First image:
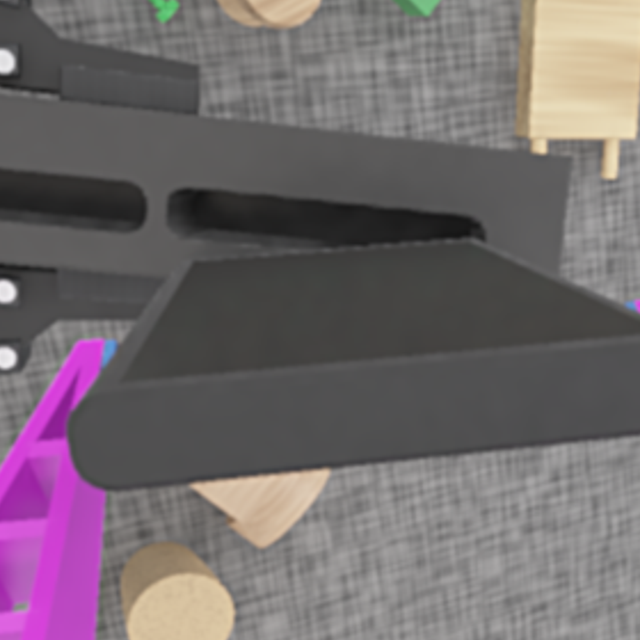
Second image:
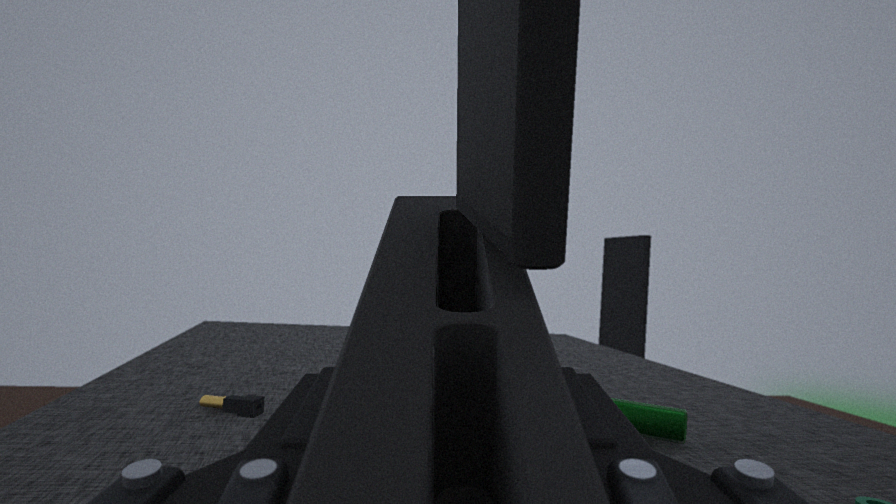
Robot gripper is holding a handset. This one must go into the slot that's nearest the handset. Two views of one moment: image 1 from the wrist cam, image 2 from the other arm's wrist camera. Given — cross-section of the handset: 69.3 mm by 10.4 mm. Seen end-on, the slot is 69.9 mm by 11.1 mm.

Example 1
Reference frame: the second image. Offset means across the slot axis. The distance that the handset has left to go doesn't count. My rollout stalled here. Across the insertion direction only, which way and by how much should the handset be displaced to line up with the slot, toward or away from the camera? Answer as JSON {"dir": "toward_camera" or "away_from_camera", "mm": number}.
{"dir": "toward_camera", "mm": 2.8}
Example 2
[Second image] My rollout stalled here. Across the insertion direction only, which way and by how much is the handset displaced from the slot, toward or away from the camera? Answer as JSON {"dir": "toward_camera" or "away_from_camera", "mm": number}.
{"dir": "away_from_camera", "mm": 2.8}
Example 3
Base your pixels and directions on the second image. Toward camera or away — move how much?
2.8 mm toward the camera.
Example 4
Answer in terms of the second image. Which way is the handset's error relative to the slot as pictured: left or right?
Right
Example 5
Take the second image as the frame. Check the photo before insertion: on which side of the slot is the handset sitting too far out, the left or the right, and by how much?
The right, 9.2 mm
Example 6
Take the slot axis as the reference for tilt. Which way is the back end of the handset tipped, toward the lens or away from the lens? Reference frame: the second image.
Away from the lens
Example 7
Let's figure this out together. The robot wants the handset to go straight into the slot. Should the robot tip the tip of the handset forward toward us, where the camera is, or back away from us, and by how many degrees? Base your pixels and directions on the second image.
Back away from us, 6 degrees.
